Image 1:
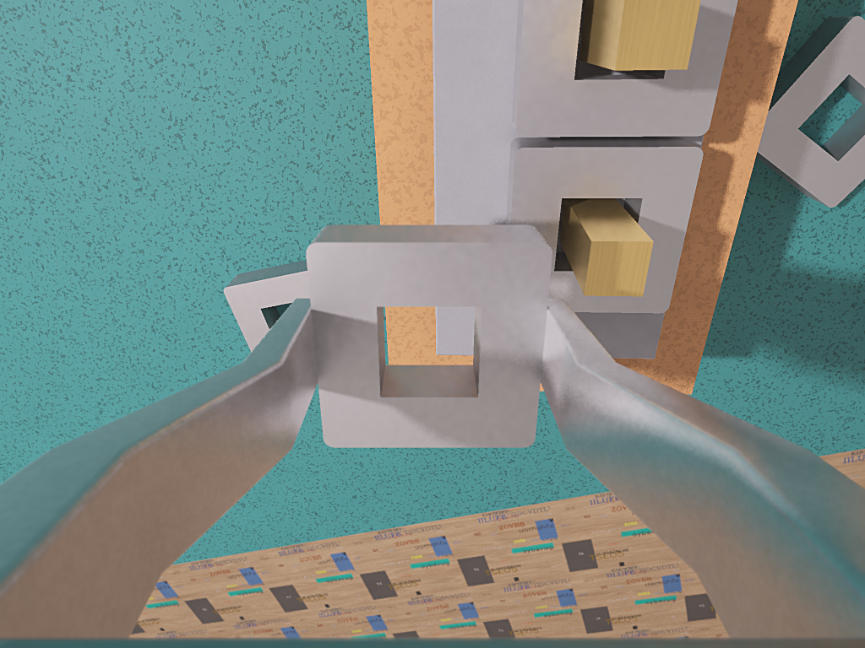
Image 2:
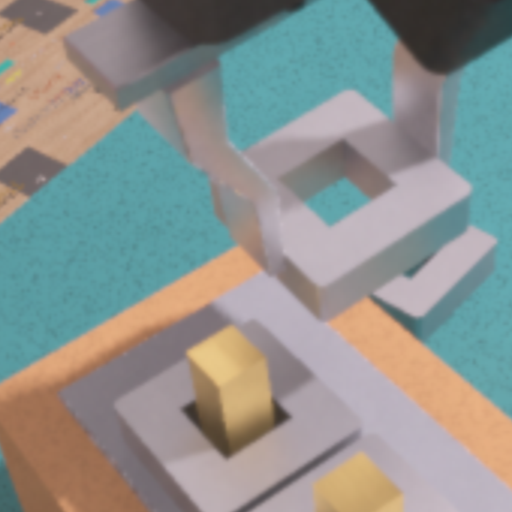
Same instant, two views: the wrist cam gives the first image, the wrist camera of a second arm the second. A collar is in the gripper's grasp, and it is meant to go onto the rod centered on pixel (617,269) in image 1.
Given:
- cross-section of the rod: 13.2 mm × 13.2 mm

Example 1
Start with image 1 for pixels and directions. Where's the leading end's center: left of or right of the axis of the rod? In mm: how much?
Left, 42.6 mm
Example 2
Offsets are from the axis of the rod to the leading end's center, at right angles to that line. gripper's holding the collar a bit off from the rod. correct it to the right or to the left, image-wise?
to the right
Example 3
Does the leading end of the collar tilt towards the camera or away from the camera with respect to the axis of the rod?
Away
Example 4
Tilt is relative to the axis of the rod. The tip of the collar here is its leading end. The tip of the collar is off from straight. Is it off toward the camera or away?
away
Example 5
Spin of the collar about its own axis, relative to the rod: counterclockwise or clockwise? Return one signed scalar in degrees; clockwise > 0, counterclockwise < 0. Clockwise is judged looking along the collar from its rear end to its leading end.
1
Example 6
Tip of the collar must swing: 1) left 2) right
2
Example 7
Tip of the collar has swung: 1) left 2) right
1
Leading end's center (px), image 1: (429, 324)
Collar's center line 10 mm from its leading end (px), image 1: (429, 344)
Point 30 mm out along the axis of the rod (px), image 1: (661, 337)
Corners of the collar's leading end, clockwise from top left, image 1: (319, 224), (538, 224), (523, 411), (334, 411)
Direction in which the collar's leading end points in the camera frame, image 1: [0.00, -0.39, 0.92]
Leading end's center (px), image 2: (338, 220)
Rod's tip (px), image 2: (225, 354)
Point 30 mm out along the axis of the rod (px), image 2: (210, 264)
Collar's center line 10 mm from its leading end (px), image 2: (337, 192)
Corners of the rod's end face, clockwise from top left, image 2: (186, 352), (232, 324), (265, 357), (219, 386)
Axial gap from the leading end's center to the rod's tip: 9.9 mm
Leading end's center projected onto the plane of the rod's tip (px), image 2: (340, 249)
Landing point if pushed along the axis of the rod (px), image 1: (431, 304)
